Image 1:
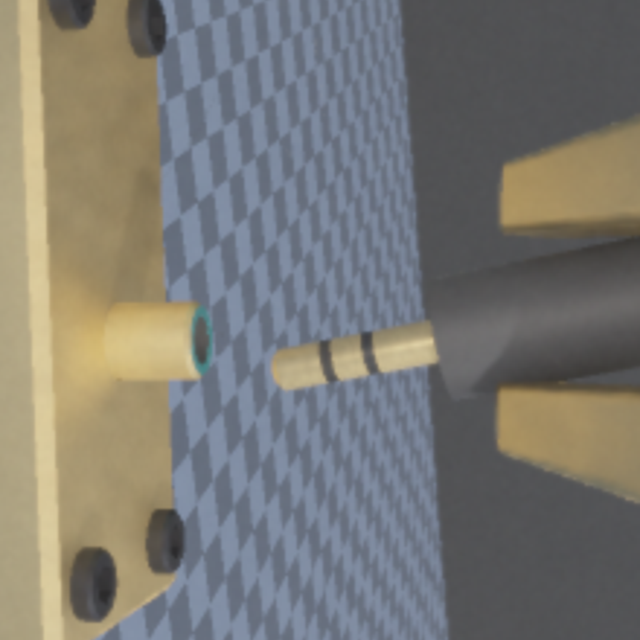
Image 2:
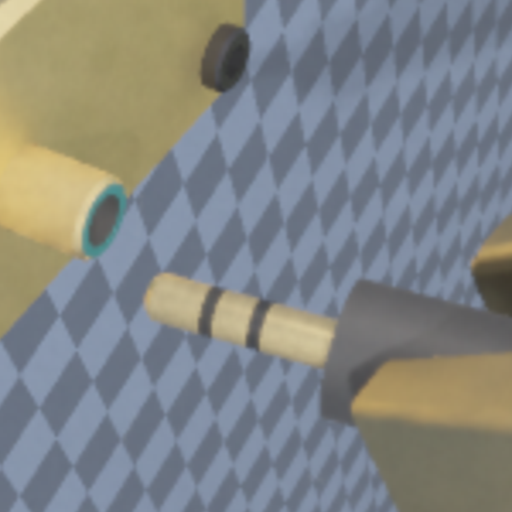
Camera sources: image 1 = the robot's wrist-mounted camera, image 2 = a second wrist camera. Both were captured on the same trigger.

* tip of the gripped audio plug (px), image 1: [276, 371]
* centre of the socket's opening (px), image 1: [201, 340]
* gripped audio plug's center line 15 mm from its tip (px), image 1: [455, 336]
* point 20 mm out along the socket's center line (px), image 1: [444, 336]
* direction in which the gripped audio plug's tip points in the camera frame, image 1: [-0.94, 0.19, 0.29]
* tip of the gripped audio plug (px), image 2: [151, 294]
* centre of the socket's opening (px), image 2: [103, 220]
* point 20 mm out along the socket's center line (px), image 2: [353, 323]
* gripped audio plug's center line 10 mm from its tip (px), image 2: [286, 332]
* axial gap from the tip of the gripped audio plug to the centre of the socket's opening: 6 mm
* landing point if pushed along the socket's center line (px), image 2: [84, 266]
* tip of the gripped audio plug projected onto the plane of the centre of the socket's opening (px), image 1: [210, 371]
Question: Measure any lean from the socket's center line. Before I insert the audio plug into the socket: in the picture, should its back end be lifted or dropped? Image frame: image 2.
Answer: Dropped
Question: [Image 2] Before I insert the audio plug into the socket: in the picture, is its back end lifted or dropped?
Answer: Lifted
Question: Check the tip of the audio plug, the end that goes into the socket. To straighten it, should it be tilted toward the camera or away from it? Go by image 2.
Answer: Away from it
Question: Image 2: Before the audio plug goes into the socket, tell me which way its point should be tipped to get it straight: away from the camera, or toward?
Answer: Away
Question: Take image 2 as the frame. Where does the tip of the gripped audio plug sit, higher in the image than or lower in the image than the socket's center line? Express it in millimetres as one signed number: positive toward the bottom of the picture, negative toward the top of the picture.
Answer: 4
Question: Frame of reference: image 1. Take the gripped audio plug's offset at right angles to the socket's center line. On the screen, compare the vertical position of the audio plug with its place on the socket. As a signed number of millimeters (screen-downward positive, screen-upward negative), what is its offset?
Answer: +3 mm
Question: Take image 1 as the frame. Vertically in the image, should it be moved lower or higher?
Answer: Higher
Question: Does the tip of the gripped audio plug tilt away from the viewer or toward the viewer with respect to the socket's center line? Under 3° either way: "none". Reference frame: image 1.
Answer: none
